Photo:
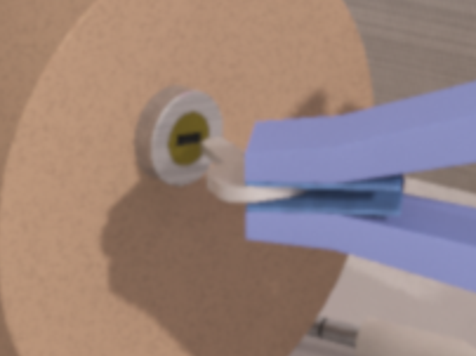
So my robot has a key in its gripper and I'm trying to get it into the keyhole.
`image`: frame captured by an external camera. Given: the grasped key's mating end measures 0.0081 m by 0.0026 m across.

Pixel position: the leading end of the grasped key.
[214, 142]

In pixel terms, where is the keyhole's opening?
[188, 138]

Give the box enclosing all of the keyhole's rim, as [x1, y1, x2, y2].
[175, 131, 201, 146]

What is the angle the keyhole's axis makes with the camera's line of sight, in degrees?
46°

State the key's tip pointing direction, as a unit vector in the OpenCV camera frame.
[-0.31, -0.23, 0.92]

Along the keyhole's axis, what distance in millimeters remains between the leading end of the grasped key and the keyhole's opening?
6.1 mm

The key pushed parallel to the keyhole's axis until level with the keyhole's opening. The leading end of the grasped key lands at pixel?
[197, 136]

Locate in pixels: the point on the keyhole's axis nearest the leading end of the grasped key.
[205, 144]

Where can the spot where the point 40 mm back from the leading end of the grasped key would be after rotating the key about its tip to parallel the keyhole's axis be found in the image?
[331, 183]

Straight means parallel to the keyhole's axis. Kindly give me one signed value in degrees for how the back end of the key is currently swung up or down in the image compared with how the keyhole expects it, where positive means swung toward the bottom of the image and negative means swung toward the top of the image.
+8°

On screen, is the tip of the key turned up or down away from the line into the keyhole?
up

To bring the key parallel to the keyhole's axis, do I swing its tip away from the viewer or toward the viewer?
Toward

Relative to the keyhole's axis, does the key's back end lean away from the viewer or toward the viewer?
Toward

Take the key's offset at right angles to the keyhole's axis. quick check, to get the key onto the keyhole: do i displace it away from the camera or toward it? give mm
toward the camera, 2.5 mm
